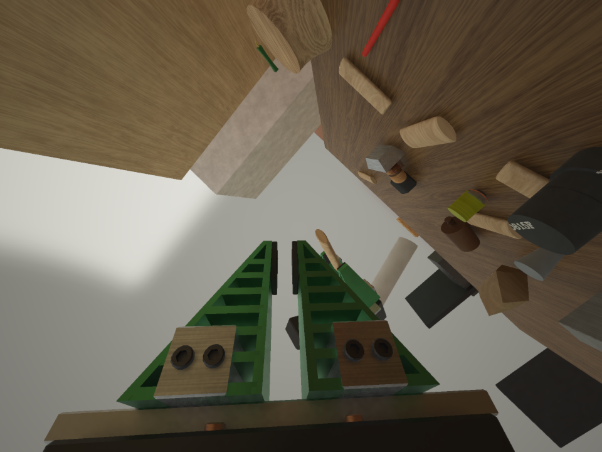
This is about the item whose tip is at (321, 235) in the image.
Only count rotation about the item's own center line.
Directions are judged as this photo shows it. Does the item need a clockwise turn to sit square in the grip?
No
